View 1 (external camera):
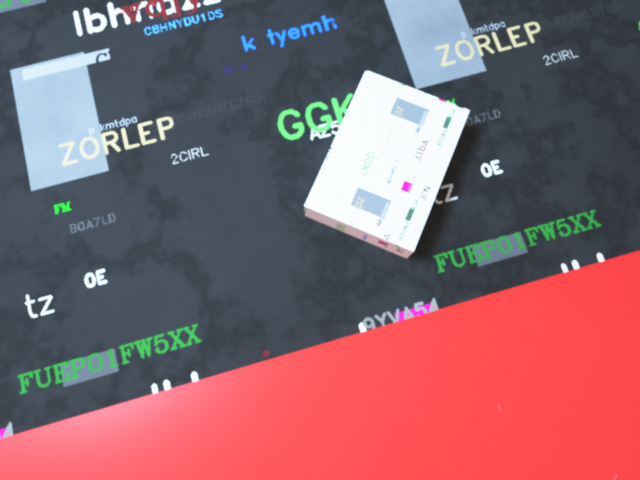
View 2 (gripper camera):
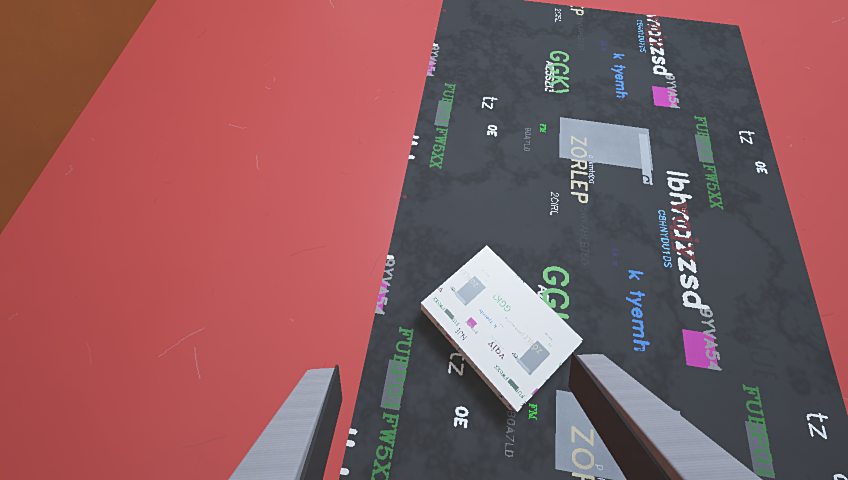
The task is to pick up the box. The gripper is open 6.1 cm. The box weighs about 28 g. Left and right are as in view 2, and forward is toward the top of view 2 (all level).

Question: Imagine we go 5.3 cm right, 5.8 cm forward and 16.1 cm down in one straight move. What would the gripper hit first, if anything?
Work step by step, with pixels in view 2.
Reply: Path of the gripper's tip: [456, 375] to [502, 299]
Height above the table: 15.0 cm to -1.1 cm
After 14.2 cm, a finger hits the box at [544, 311].
Answer: The box
